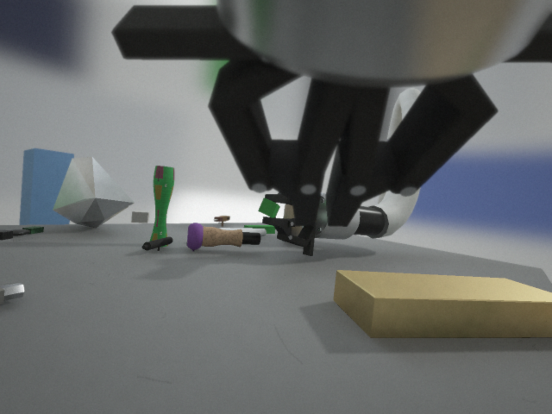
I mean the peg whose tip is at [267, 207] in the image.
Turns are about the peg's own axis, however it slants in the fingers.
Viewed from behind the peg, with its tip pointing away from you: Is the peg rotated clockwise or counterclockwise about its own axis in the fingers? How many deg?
counterclockwise, 18°
